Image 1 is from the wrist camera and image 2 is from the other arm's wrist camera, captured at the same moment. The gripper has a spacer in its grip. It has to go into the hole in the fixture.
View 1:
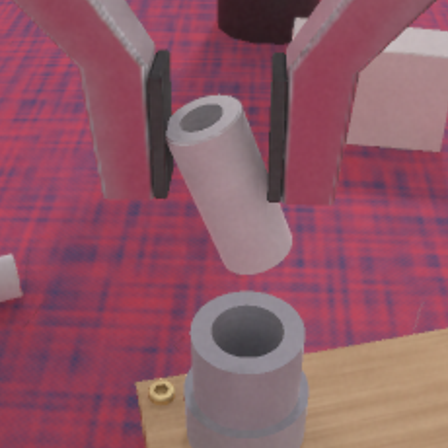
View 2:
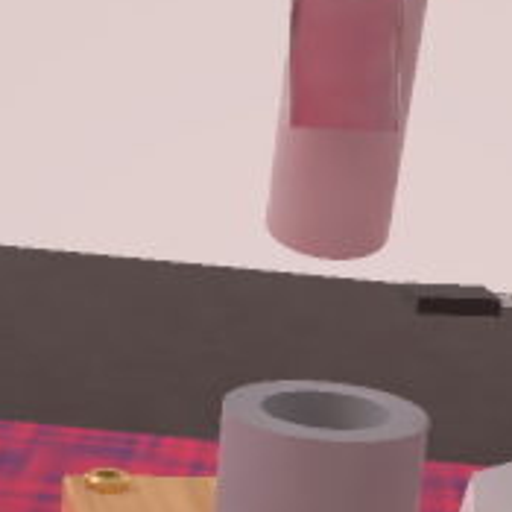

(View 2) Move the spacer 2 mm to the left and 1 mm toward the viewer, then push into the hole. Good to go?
Not yet. That move goes the wrong way. Swing the spacer's back end 2° to the left and 19° away from the viewer, pivoting on its tip. Shift the spacer 2 mm to the right and 1 mm toward the viewer. Then slide it straight in.
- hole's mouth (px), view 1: (247, 330)
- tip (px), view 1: (257, 247)
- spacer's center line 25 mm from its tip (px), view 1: (209, 137)
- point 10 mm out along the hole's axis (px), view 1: (248, 293)
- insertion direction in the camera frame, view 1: [-0.03, 0.74, 0.67]
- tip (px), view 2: (327, 227)
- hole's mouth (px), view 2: (325, 409)
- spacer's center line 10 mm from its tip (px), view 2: (339, 142)
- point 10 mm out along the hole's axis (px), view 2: (334, 320)
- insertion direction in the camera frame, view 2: [-0.09, 0.95, 0.30]
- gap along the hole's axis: 20 mm
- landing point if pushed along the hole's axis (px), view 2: (310, 404)
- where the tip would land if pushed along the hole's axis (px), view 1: (254, 324)
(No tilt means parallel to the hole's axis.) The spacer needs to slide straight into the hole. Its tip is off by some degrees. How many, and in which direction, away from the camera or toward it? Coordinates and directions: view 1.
2 degrees, away from the camera.
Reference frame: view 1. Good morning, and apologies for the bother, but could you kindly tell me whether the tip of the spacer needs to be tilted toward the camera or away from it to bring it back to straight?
Toward
